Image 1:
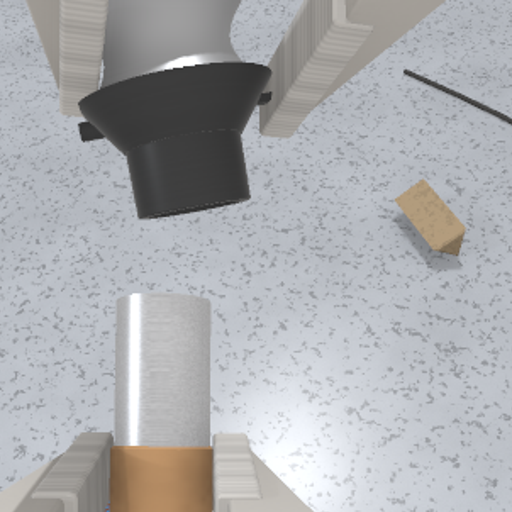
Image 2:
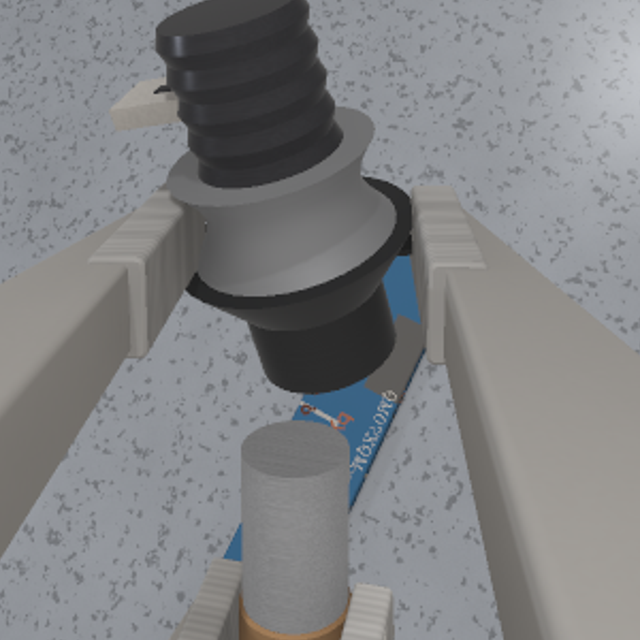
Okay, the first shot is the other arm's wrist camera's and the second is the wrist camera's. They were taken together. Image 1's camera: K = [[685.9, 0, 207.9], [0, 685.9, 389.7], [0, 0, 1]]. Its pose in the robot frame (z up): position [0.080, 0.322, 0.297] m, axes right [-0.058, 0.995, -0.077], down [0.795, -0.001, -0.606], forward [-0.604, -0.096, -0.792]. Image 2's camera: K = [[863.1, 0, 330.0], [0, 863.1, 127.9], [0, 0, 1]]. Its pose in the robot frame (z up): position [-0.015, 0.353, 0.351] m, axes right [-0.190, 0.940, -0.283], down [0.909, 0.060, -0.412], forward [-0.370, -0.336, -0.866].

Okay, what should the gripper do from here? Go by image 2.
Swing the held piece's rear end 14° right and 13° away from the camera, pivoting on its leading end. Move the held piece 6 mm left and 2 mm away from the camera. Then push it straight on.
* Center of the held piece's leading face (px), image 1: [194, 209]
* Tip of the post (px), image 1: [163, 302]
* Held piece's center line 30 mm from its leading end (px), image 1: [167, 56]
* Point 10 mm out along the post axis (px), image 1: [164, 254]
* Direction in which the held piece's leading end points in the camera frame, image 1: [0.18, 0.96, 0.21]
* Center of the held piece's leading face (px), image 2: [329, 347]
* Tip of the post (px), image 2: [295, 447]
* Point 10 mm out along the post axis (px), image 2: [295, 394]
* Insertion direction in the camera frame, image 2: [0.00, 0.99, 0.16]
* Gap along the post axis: 20 mm
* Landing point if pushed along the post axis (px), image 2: [328, 452]
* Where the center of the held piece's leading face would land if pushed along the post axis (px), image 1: [193, 302]
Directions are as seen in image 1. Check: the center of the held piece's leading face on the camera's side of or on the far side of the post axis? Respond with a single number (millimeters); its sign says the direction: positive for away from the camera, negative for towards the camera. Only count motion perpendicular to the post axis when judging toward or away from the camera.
0
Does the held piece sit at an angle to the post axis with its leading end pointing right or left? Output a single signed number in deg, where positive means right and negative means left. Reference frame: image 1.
11
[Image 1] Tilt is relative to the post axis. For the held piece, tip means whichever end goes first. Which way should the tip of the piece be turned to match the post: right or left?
Left
